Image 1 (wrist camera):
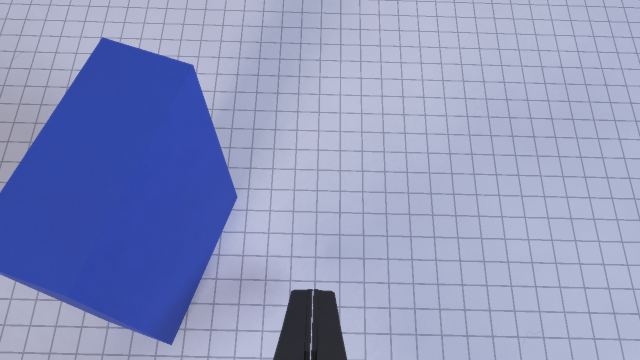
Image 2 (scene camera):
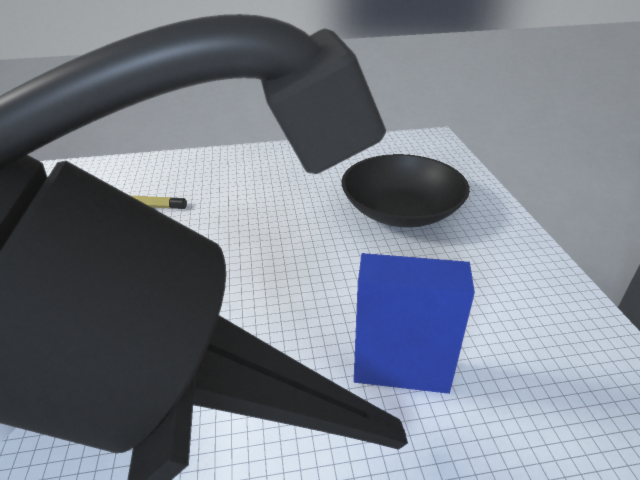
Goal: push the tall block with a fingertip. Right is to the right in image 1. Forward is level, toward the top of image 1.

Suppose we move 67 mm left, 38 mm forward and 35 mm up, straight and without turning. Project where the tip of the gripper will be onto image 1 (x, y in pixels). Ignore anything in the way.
[60, 123]

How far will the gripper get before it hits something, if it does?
About 36 mm
